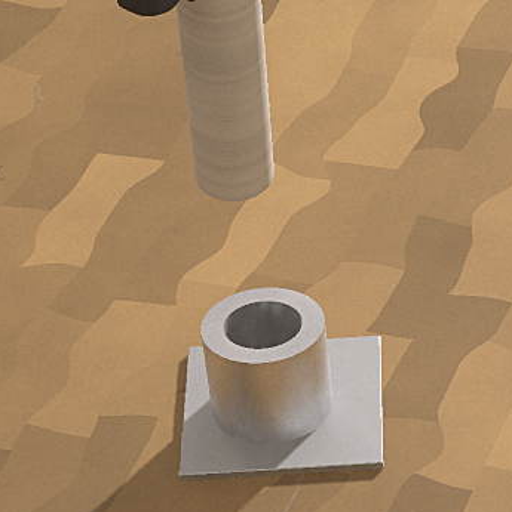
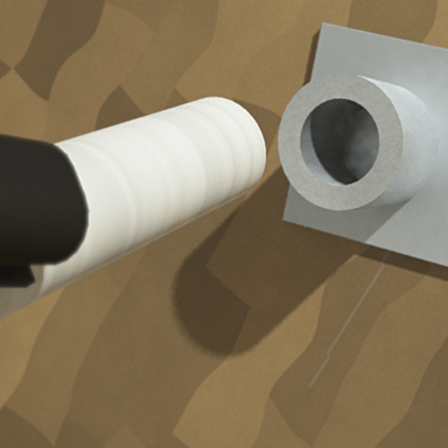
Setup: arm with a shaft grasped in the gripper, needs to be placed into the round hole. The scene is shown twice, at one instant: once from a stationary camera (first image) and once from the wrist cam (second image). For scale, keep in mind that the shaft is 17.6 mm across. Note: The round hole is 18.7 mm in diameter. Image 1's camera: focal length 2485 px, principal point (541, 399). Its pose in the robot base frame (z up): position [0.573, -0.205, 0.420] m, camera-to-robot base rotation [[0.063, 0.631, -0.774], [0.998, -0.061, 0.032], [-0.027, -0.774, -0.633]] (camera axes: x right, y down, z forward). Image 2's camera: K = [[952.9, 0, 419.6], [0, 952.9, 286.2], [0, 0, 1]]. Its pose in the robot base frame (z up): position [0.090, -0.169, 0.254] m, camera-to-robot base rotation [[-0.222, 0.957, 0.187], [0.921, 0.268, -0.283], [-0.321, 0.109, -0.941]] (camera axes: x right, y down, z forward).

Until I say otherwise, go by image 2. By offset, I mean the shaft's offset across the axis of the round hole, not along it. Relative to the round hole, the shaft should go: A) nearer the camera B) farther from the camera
A

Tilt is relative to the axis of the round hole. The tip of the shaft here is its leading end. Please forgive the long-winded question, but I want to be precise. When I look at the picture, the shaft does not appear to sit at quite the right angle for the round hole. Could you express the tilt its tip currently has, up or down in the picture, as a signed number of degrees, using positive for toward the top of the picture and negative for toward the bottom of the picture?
+13°

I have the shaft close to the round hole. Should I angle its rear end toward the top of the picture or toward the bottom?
Top
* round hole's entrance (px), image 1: (262, 324)
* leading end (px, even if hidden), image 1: (235, 178)
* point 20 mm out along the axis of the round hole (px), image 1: (254, 256)
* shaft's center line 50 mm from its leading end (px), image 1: (219, 15)
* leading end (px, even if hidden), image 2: (225, 146)
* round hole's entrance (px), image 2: (339, 142)
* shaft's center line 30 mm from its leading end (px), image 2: (122, 188)
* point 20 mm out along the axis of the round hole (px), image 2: (298, 138)
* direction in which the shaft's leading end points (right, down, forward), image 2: [0.32, -0.33, 0.89]
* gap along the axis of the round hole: 44 mm
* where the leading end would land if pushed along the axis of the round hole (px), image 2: (329, 152)
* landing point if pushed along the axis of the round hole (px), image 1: (254, 331)

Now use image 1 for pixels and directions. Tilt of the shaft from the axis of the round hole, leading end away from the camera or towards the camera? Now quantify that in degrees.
away, 13°

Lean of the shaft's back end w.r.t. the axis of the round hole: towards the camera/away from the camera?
towards
